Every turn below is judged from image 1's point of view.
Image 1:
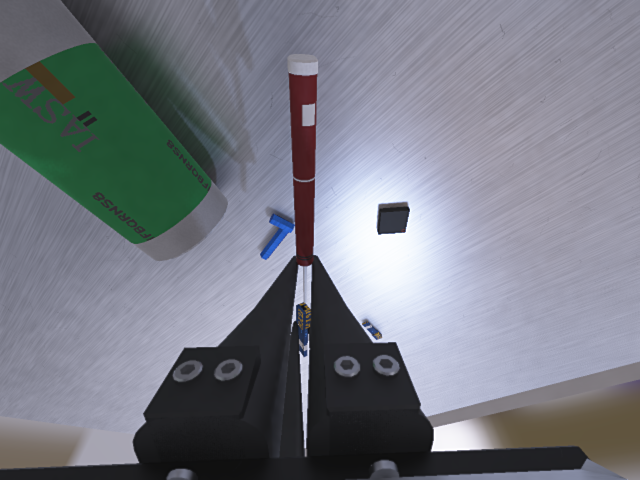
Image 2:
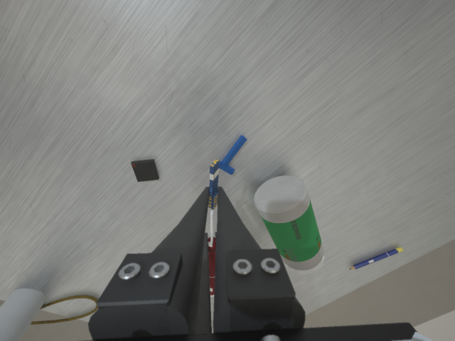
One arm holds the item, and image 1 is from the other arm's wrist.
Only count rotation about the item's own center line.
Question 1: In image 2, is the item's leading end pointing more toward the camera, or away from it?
Away
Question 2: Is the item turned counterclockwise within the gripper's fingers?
Yes
